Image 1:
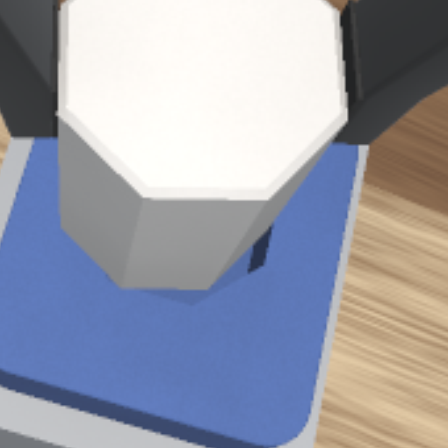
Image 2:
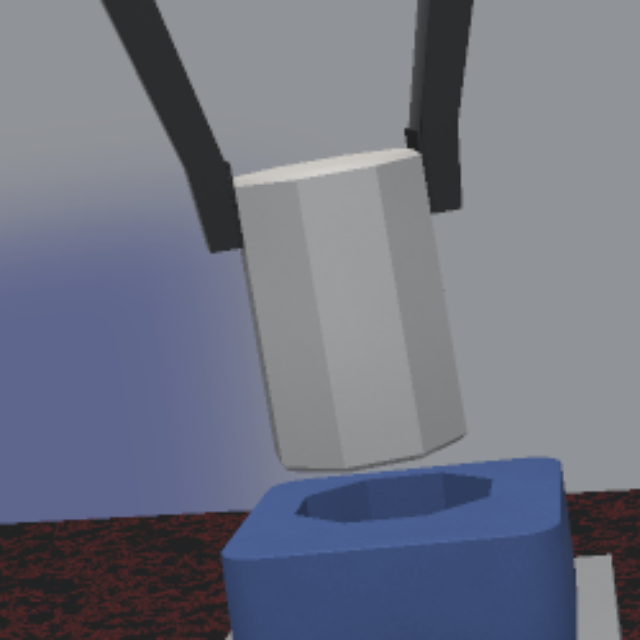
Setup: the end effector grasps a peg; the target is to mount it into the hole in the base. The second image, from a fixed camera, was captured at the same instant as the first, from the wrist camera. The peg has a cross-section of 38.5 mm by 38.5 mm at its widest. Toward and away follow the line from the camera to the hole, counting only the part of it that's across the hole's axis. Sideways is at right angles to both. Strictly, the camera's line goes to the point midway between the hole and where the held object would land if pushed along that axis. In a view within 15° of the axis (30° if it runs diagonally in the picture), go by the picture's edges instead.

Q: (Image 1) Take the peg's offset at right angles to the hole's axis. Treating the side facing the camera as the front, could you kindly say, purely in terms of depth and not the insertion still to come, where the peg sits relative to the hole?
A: In front of it
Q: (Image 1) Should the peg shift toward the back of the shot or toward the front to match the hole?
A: Toward the back
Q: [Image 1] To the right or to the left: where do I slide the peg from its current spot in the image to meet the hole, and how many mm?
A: To the right, 2.9 mm
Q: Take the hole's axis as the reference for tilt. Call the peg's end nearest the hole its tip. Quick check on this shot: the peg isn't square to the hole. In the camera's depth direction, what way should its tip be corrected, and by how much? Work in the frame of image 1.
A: Toward the camera, 2°
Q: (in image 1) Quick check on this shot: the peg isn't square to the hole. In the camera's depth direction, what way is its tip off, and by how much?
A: Away from the camera, 2°
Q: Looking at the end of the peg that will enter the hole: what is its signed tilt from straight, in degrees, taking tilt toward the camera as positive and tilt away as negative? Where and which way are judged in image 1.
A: -2°
